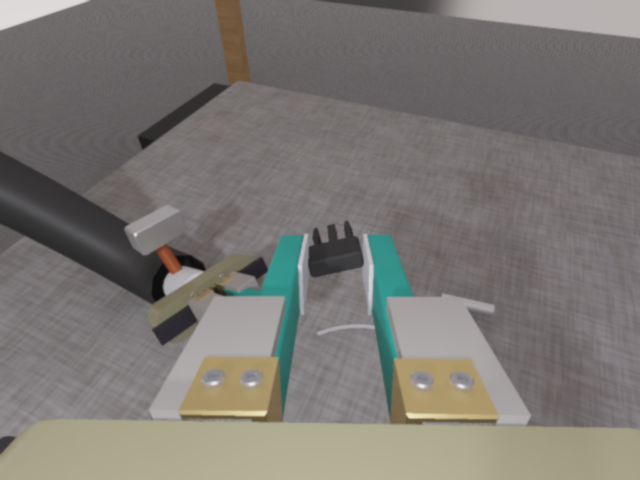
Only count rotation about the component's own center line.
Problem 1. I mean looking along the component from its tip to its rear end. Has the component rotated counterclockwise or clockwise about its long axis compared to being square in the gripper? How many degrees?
clockwise, 12°
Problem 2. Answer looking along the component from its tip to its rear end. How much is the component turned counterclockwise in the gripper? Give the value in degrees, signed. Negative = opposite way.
-12
